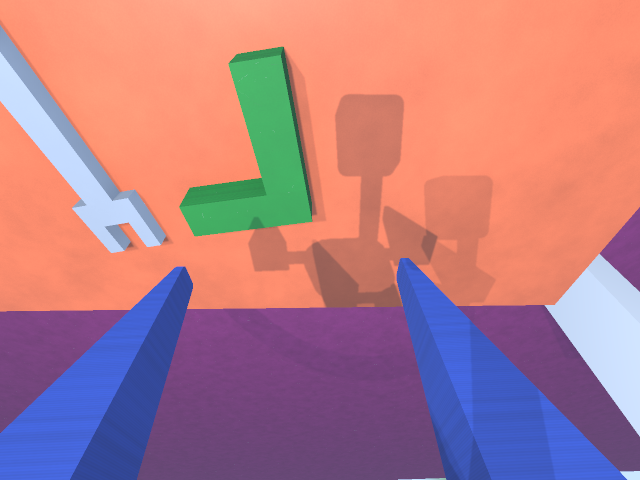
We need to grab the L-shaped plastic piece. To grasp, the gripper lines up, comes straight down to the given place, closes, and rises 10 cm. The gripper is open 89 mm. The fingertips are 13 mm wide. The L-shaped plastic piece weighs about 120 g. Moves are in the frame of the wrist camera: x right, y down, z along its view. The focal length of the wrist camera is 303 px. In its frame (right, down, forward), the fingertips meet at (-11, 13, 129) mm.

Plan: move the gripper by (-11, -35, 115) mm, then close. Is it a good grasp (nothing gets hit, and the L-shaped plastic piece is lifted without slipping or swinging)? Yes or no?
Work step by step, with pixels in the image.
Open fingertips: (236, 214) and (347, 210)
Their height above the table: 12 mm
Way in: a finger hits the L-shaped plastic piece at (234, 231).
Answer: No

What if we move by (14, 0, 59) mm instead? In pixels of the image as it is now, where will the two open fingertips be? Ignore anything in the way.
(253, 264) and (396, 258)

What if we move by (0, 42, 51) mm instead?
(226, 335) and (375, 328)

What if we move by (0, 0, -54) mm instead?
(95, 300) and (453, 286)

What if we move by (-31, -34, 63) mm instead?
(182, 209) and (323, 204)

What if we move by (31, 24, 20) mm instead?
(269, 320) and (449, 312)

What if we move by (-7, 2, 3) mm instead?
(176, 279) and (379, 271)

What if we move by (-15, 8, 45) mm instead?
(197, 279) and (351, 273)

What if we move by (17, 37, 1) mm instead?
(228, 360) and (436, 352)
